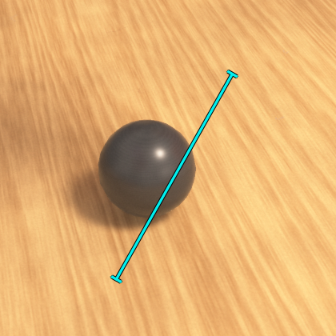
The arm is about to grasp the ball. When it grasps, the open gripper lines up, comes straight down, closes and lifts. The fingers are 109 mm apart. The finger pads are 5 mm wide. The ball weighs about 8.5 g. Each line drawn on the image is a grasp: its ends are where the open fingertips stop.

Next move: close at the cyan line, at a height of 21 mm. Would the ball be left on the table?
Yes
